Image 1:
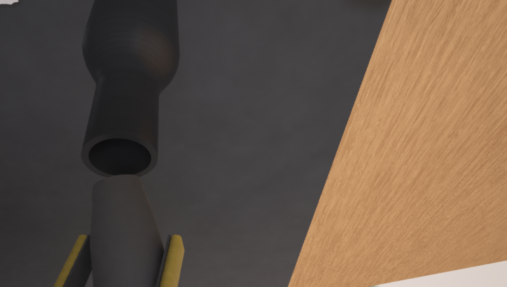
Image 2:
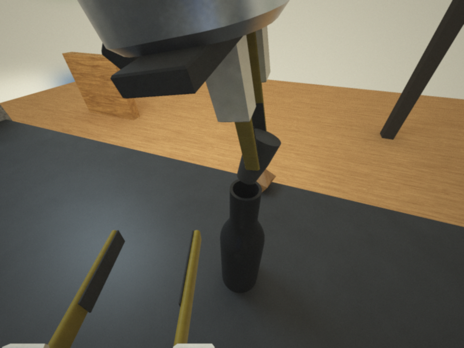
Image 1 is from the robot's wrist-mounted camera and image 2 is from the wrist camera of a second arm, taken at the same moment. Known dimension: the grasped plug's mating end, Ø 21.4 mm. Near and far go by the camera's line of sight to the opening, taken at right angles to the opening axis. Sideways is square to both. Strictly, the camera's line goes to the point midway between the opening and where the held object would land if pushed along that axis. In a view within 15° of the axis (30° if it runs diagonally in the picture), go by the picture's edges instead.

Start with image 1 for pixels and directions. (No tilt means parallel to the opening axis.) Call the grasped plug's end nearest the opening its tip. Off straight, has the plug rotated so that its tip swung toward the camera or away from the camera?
Toward the camera
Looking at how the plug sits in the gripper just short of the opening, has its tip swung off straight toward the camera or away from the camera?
Its tip has swung 13° toward the camera.
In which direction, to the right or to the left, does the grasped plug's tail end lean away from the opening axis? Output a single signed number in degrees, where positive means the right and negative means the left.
14
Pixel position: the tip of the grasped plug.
[117, 184]
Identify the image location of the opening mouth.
[120, 158]
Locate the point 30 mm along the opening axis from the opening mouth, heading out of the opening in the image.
[112, 230]
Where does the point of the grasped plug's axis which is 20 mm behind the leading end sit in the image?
[126, 239]
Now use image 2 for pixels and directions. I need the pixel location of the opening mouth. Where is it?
[245, 188]
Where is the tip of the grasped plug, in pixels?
[246, 177]
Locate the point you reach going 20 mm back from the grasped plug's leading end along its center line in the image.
[256, 157]
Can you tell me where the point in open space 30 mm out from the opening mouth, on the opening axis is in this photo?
[247, 159]
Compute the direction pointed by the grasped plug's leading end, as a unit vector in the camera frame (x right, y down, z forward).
[-0.32, 0.76, 0.57]
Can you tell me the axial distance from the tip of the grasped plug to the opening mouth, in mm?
12
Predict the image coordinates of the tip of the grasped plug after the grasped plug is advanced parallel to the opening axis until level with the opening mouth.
[245, 188]
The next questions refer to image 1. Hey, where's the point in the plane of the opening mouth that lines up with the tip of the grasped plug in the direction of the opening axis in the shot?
[120, 157]
